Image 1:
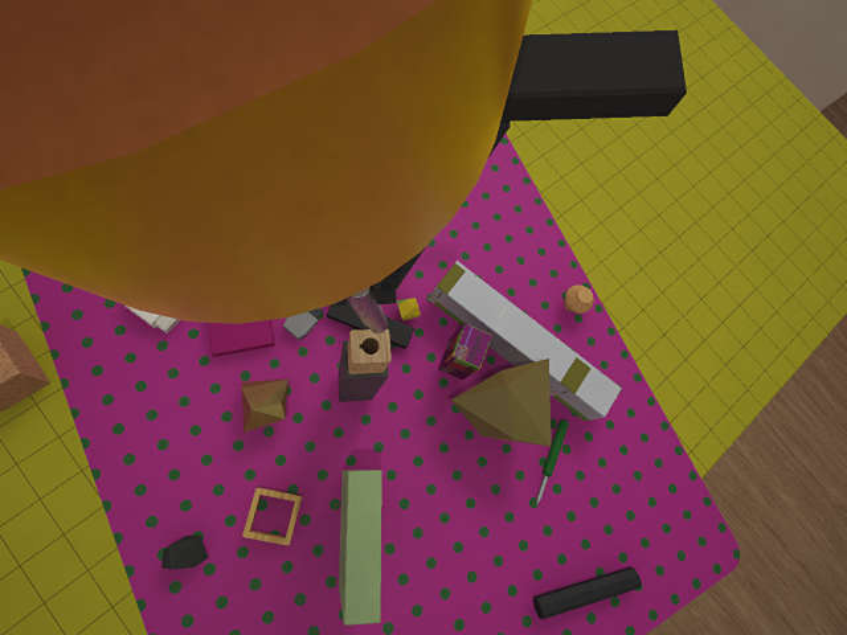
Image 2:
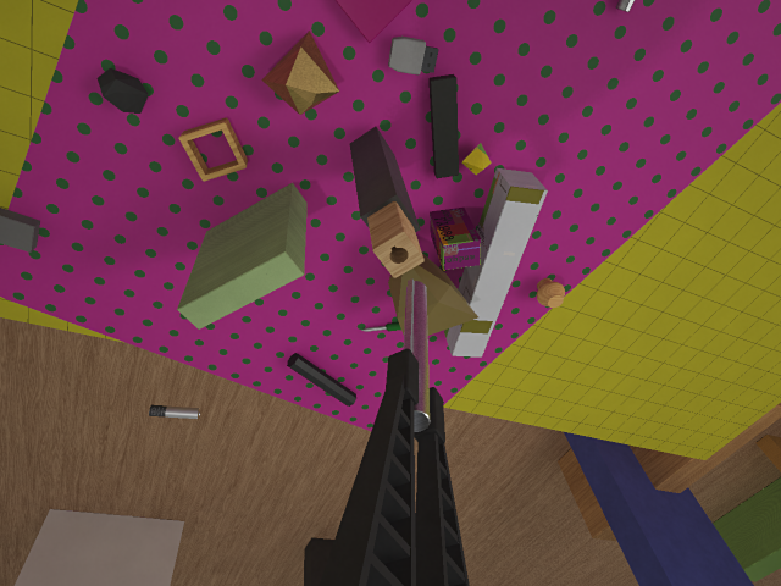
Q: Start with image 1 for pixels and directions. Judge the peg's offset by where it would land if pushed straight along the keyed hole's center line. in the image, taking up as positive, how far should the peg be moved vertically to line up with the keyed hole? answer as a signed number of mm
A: -3.6 mm

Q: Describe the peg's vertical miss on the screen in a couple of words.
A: Too far up

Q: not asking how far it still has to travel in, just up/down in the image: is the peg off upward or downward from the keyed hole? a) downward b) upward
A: b

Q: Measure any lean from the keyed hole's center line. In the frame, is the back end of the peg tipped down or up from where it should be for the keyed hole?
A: down

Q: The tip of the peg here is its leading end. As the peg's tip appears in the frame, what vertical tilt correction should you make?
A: Tip tilted down

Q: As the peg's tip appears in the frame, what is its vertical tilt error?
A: Tip tilted up

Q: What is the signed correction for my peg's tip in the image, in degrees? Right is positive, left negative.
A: -11°

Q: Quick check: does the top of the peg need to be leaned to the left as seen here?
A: No.
